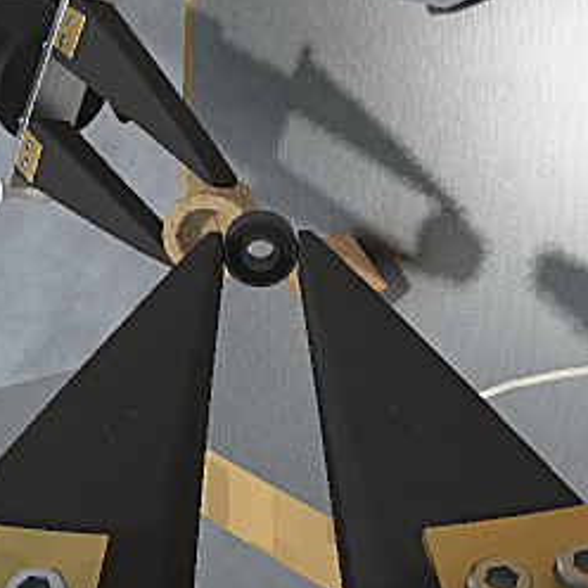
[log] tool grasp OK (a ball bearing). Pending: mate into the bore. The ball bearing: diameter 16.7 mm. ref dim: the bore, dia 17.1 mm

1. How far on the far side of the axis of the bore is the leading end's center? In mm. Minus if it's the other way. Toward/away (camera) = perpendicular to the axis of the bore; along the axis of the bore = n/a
-14.9
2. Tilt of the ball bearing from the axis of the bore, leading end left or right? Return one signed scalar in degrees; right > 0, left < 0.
-4
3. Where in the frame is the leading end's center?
[260, 244]
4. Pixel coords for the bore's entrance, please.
[207, 238]
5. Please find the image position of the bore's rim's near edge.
[215, 211]
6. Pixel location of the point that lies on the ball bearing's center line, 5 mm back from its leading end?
[260, 252]
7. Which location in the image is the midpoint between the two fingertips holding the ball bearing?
[260, 251]
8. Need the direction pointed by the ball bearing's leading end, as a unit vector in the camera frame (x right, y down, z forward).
[-0.02, -0.36, 0.93]
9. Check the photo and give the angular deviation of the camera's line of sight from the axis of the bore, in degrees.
23
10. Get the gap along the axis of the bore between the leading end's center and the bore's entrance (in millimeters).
29.5
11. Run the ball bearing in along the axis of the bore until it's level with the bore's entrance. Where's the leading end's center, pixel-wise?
[267, 204]
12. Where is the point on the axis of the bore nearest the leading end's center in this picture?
[189, 283]
